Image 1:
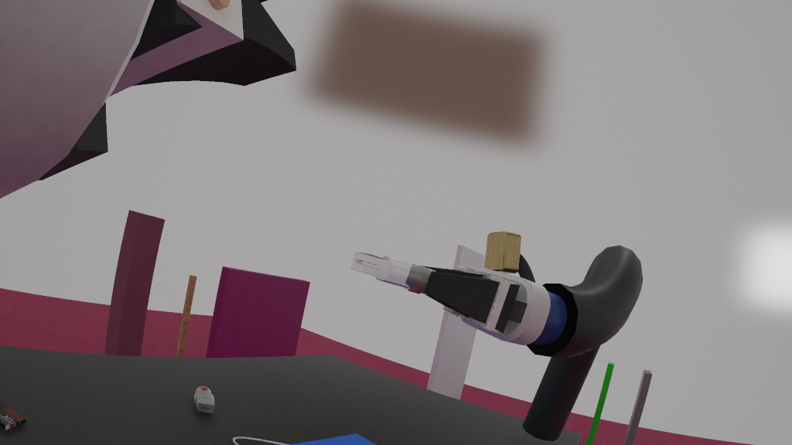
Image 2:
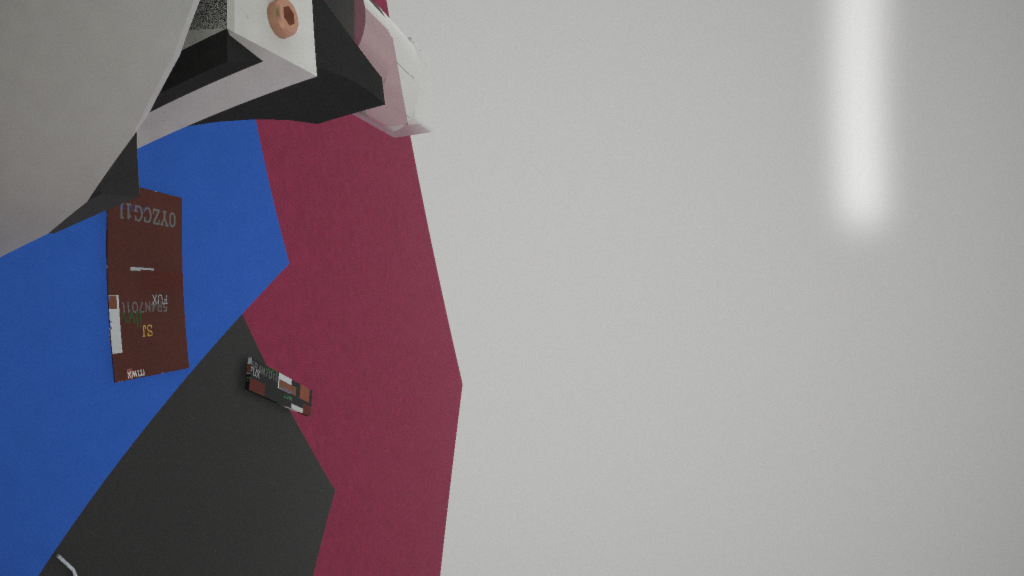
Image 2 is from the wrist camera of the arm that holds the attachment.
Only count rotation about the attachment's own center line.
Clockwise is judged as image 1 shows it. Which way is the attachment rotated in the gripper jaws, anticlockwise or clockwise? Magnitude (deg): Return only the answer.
4 degrees anticlockwise
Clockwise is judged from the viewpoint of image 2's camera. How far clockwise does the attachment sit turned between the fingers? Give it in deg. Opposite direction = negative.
4
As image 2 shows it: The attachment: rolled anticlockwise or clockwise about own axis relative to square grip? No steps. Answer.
Clockwise
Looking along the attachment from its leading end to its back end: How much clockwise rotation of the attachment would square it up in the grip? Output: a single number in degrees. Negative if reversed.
4
